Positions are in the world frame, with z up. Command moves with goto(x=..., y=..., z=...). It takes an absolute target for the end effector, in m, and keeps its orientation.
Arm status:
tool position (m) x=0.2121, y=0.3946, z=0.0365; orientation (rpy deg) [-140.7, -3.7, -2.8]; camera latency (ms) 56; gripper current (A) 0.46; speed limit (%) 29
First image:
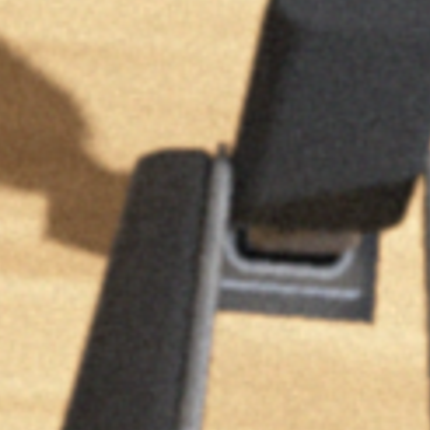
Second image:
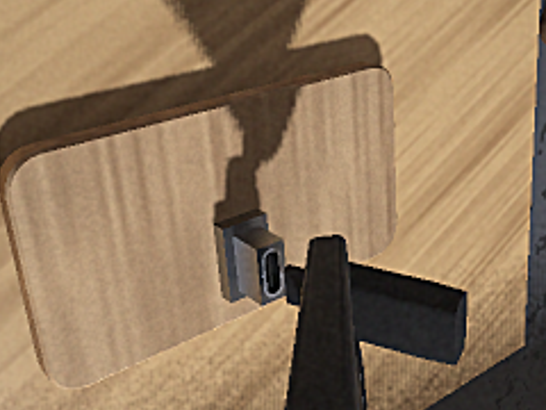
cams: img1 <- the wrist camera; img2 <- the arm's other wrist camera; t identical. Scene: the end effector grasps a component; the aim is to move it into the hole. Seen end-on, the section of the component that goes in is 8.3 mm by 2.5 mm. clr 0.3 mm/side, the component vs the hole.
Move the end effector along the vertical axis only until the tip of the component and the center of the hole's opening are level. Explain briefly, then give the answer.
Now at x=0.2121, y=0.3946, z=0.0365
Move by x=0.0000, y=0.0000, z=-0.0040
x: 0.2121 + 0.0000 = 0.2121
y: 0.3946 + 0.0000 = 0.3946
z: 0.0365 - 0.0040 = 0.0325
Answer: goto(x=0.2121, y=0.3946, z=0.0325)
